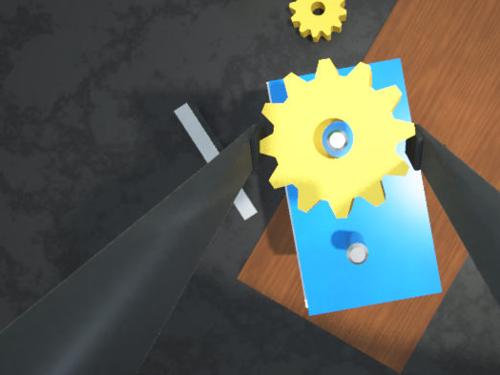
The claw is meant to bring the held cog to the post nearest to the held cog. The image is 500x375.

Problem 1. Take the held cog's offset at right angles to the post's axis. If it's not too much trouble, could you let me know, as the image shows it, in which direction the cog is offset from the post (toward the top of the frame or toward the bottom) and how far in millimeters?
Toward the bottom of the frame, 1 mm
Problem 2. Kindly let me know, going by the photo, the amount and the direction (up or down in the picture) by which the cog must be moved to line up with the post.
Up, 1 mm
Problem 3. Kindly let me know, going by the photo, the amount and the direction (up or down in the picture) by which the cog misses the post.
Down, 1 mm
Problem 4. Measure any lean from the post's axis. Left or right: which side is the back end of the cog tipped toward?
Left
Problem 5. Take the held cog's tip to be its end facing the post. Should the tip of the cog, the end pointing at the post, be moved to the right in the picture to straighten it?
No
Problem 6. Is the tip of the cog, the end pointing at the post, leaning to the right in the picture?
Yes
